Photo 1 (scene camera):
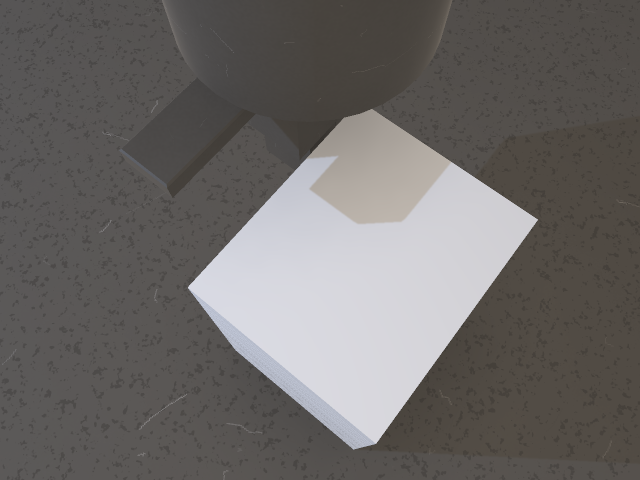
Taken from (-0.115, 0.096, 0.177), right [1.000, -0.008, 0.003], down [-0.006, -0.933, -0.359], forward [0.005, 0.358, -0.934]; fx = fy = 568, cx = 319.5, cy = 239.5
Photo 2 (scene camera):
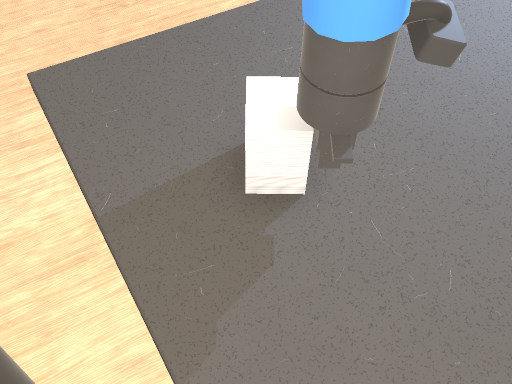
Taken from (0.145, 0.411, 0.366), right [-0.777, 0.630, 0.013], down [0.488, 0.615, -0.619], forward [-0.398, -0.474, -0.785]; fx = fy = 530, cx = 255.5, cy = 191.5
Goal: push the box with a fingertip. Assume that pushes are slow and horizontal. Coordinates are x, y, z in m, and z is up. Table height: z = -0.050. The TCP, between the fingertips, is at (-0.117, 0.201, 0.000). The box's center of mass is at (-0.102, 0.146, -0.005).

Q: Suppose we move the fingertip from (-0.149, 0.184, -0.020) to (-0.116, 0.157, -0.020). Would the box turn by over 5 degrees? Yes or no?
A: No
